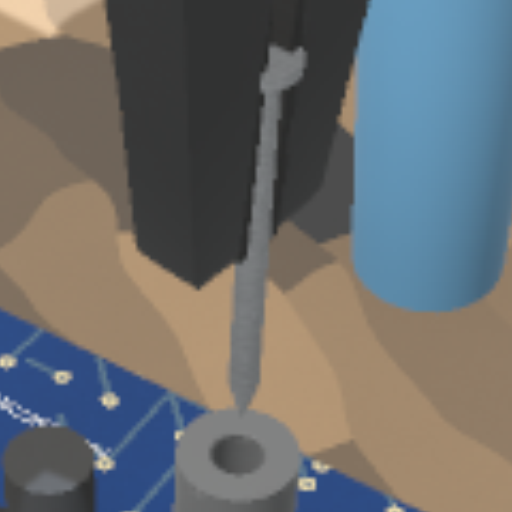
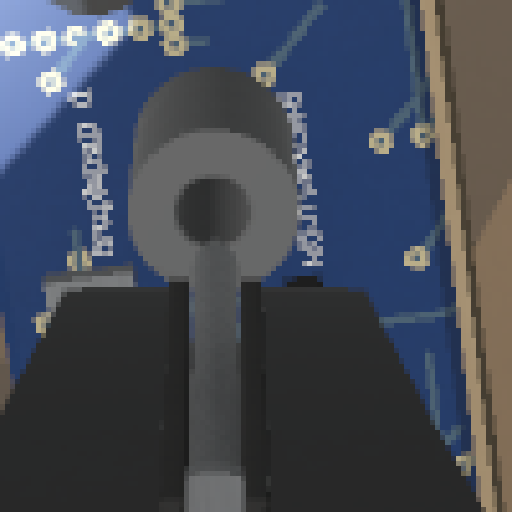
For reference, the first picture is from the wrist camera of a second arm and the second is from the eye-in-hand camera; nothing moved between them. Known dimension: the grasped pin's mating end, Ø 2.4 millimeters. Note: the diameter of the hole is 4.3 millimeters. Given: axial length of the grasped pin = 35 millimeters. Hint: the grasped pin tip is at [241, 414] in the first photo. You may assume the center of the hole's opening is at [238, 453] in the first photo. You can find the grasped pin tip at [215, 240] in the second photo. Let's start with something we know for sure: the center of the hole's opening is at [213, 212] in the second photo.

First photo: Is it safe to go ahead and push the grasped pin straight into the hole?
Yes. It's lined up and straight, so guide it straight in.
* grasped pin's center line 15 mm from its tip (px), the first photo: [250, 274]
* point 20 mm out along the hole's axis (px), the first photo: [249, 269]
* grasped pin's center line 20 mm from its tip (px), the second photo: [215, 387]
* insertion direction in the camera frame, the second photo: [0.00, -0.22, 0.98]
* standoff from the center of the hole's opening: 4.5 mm
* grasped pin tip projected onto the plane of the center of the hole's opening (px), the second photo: [215, 213]
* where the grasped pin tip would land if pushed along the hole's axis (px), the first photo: [239, 453]
